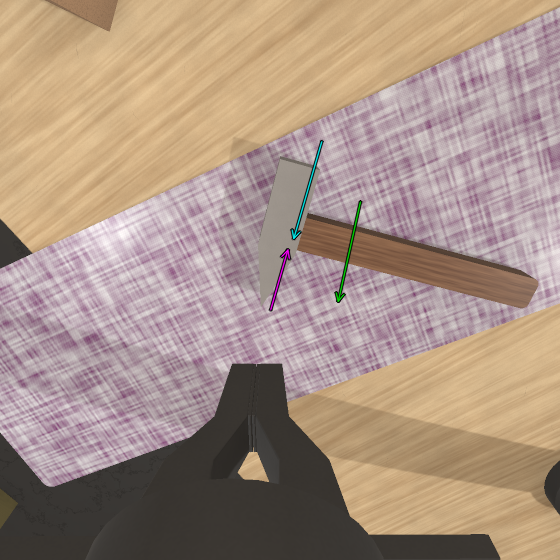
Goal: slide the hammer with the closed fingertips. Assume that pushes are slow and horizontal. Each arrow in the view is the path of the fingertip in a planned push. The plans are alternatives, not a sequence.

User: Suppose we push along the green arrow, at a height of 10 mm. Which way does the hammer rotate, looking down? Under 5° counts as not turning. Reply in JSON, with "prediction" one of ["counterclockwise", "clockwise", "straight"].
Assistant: {"prediction": "clockwise"}

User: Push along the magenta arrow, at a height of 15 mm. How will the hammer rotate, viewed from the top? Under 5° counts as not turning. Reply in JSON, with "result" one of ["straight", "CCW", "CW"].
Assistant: {"result": "CW"}
